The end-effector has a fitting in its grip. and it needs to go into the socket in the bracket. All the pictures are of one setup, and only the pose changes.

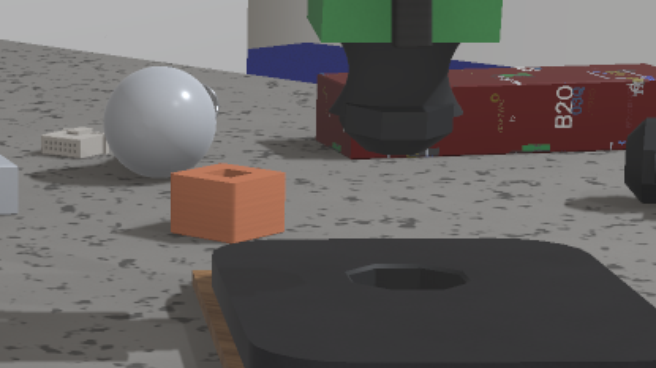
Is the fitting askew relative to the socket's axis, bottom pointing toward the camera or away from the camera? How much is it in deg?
Away, 6°

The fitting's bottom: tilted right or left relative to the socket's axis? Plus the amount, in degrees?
Left, 2°

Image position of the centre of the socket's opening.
(407, 276)

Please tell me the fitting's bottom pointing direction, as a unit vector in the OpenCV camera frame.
[0.01, 0.95, 0.30]

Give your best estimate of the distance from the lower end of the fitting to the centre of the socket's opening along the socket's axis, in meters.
0.0307 m

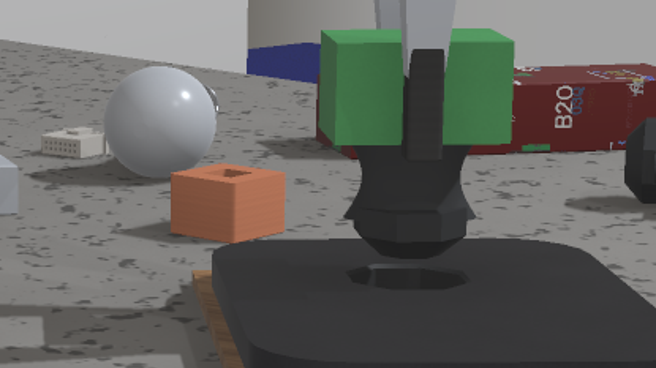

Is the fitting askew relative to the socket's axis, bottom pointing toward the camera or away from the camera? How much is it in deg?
0°

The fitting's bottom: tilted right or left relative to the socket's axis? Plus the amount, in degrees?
0°

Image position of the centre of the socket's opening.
(407, 276)

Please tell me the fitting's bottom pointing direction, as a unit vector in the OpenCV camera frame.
[0.02, 0.98, 0.20]

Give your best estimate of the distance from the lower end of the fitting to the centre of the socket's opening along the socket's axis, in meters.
0.0057 m

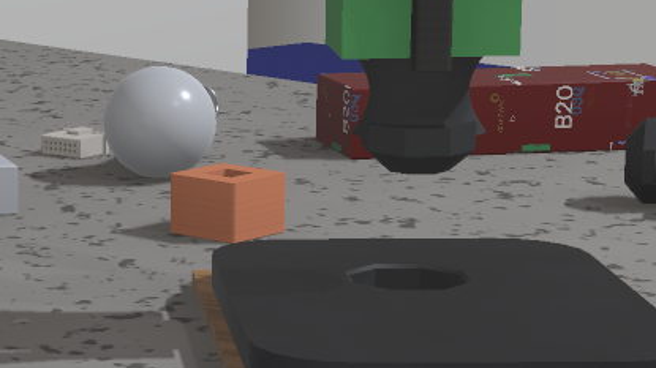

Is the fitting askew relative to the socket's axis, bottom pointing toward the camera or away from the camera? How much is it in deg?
Away, 1°

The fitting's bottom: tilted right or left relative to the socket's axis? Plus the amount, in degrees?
0°

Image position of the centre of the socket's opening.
(407, 276)

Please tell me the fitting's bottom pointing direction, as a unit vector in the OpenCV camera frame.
[0.03, 0.98, 0.21]

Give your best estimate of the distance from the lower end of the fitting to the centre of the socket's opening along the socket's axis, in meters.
0.0261 m

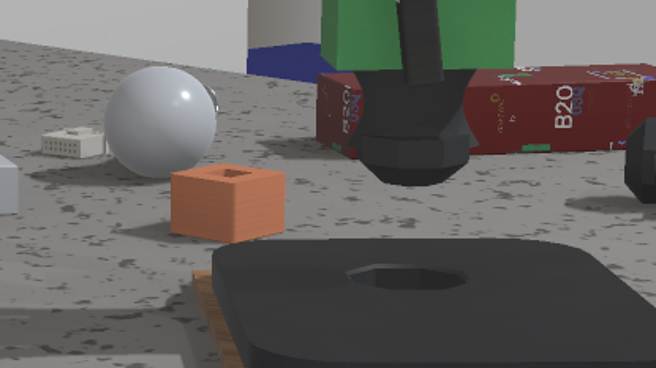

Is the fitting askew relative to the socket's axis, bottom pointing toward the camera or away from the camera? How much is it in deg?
0°

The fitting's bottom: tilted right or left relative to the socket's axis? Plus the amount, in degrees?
0°

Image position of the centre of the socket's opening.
(407, 276)

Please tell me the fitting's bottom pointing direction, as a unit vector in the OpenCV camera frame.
[0.02, 0.98, 0.20]

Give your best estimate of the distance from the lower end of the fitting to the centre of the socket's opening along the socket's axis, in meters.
0.0228 m

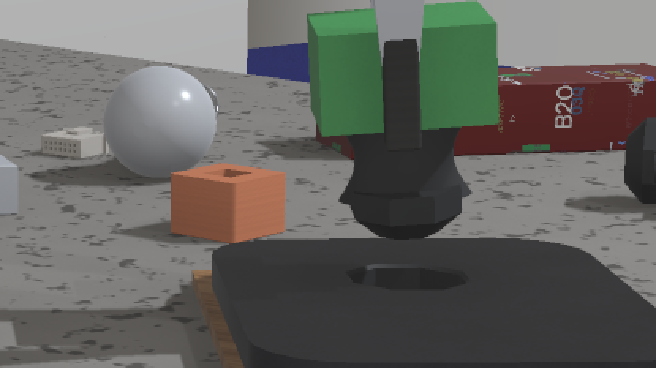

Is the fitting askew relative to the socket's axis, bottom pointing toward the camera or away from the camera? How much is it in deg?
Away, 6°

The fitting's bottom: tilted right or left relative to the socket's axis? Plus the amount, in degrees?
Right, 3°

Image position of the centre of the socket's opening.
(407, 276)

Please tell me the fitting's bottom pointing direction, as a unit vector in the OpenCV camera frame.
[0.10, 0.96, 0.27]

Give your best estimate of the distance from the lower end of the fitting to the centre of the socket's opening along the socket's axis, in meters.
0.0102 m

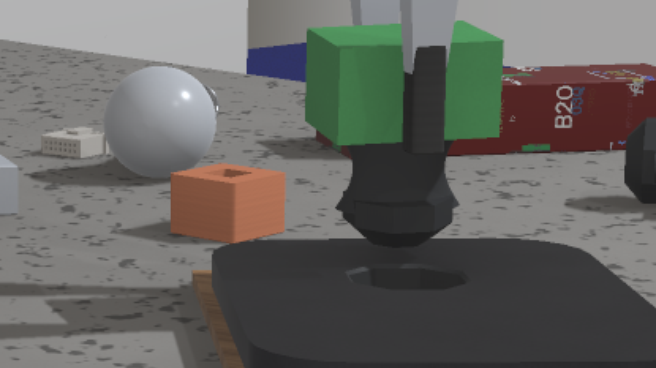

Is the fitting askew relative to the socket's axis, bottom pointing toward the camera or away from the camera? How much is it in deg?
Away, 4°

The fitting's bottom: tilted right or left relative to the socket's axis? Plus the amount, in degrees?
0°

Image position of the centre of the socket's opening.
(407, 276)

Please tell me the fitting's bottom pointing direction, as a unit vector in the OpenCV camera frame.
[0.03, 0.96, 0.27]

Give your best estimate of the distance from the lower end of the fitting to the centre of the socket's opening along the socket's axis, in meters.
0.0038 m

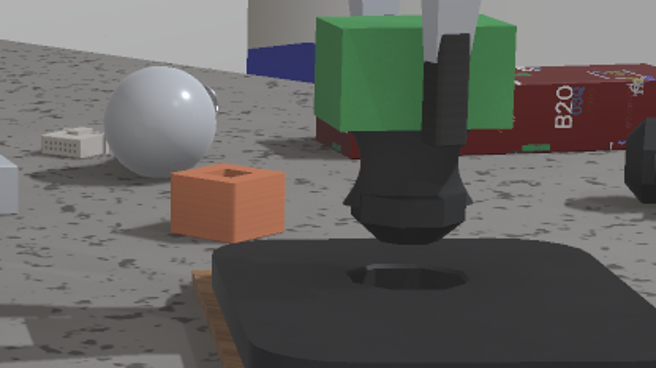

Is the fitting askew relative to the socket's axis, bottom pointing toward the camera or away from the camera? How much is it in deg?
0°

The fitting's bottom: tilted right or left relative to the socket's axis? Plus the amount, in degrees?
0°

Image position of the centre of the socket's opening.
(407, 276)

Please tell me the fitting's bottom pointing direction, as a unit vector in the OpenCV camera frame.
[0.01, 0.98, 0.19]

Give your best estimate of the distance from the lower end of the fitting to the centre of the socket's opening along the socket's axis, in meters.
0.0089 m
